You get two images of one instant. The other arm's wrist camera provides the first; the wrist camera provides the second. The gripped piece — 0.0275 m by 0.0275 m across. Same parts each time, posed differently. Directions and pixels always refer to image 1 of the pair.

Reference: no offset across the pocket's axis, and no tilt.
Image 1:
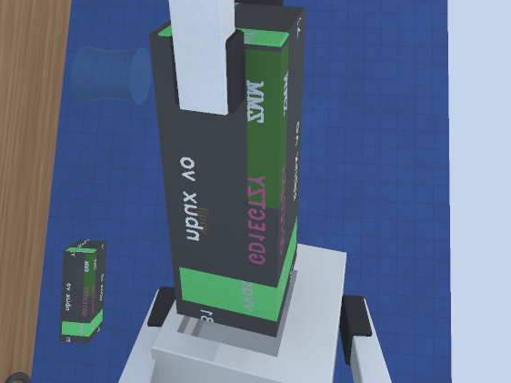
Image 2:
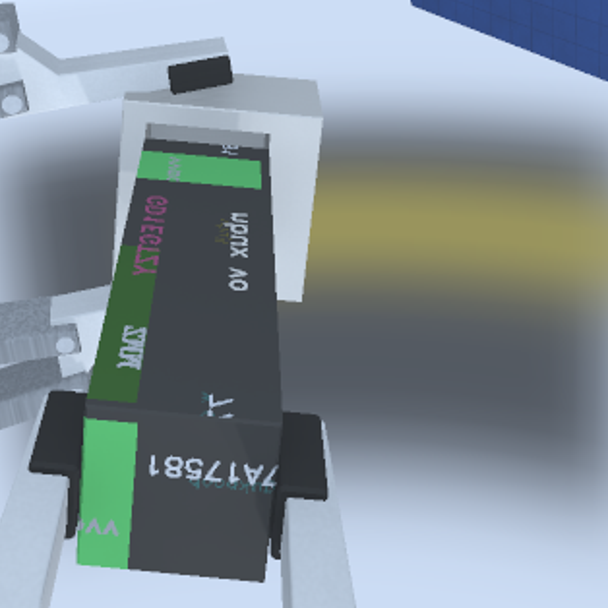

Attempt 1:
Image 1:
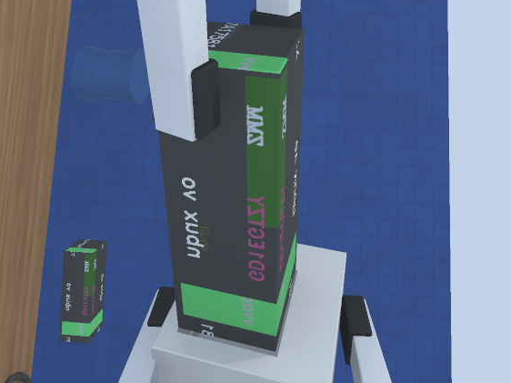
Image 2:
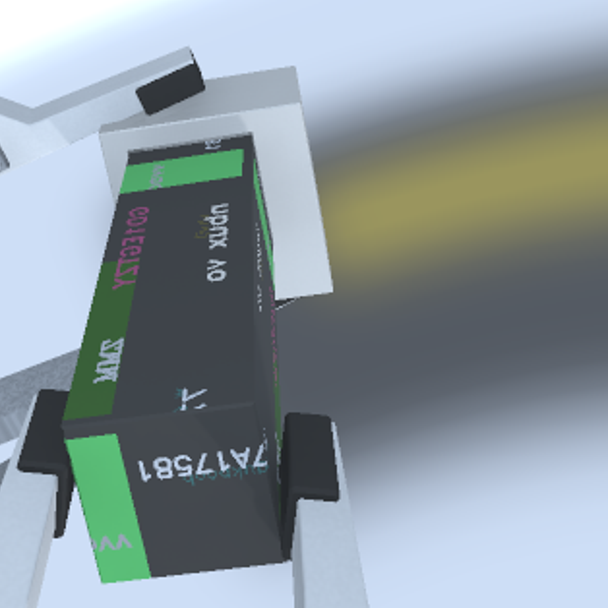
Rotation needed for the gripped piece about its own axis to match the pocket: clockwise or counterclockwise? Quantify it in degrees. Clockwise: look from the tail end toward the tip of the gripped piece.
0°
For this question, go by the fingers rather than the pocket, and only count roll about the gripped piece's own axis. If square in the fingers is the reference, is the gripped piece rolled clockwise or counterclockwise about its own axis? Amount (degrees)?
Counterclockwise, 15°
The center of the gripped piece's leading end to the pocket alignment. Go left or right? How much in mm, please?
Right, 0.1 mm
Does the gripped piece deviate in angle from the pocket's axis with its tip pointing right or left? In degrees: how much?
0°
